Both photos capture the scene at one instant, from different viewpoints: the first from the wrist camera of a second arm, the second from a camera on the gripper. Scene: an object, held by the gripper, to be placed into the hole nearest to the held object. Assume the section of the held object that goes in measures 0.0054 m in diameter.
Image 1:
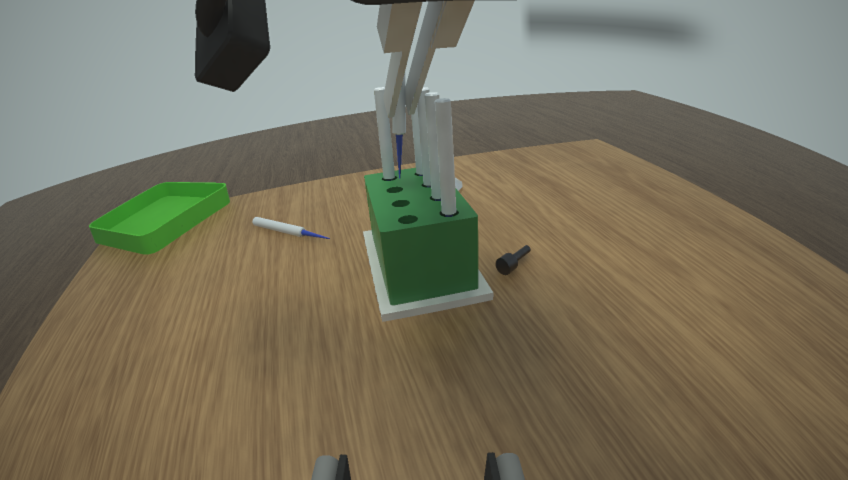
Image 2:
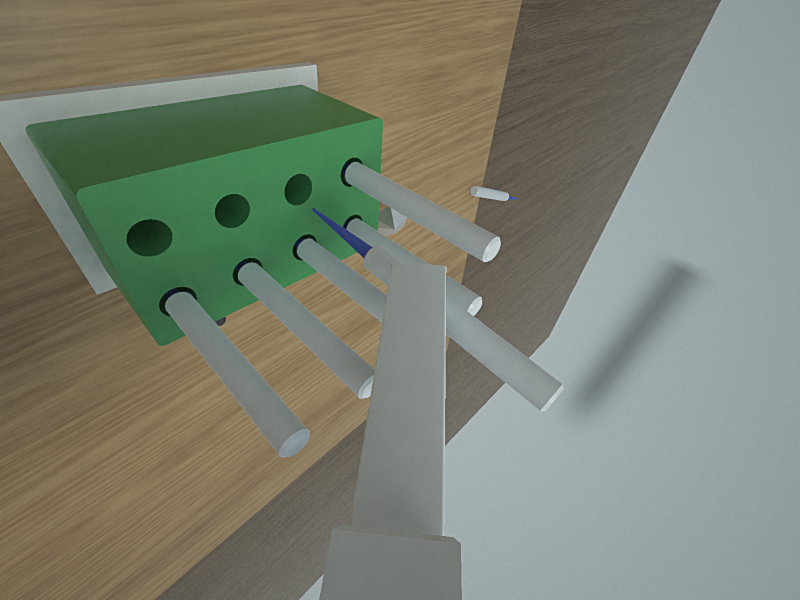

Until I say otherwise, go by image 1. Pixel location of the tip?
[399, 178]
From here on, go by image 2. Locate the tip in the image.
[313, 209]
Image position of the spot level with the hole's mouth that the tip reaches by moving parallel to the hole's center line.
[300, 200]
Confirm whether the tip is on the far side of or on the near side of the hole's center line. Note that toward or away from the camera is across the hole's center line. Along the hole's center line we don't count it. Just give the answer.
far side
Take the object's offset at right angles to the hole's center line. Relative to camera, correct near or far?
Near
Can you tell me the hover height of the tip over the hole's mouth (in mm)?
8
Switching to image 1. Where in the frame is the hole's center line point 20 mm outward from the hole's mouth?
[392, 165]
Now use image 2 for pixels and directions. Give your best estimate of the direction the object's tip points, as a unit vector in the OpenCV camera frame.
[-0.70, -0.58, 0.41]
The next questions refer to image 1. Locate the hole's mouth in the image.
[394, 189]
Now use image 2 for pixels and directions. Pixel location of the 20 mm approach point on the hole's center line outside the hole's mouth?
[329, 210]
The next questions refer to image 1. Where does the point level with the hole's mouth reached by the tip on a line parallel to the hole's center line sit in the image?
[400, 188]
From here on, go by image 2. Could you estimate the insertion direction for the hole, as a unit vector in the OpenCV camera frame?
[-0.71, -0.53, 0.47]
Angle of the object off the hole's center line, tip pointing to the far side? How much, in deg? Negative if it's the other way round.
-3
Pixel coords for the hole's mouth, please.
[298, 189]
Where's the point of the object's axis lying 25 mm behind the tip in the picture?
[354, 241]
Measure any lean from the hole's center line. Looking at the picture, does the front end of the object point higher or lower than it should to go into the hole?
higher
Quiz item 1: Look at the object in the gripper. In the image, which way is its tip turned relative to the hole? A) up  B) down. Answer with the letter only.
A
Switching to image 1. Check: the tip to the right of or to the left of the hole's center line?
right
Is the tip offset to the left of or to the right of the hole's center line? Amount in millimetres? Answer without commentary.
5 mm right
